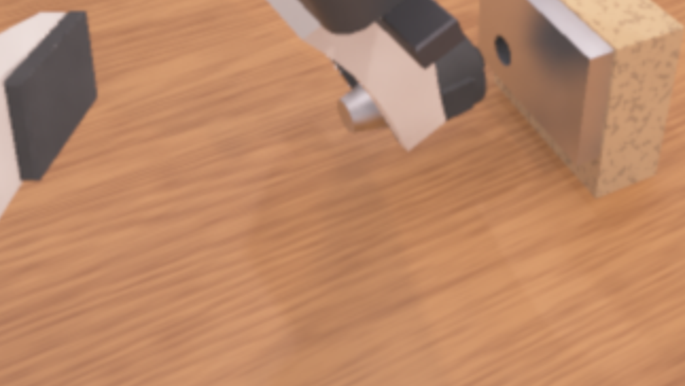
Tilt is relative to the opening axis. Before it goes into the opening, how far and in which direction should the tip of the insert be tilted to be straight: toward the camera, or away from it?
4° toward the camera
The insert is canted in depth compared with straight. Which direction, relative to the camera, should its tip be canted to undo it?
Toward the camera
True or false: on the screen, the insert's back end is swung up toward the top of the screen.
False
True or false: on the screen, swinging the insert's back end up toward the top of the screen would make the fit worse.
False
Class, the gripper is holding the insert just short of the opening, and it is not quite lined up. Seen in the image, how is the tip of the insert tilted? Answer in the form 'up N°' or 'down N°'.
up 6°
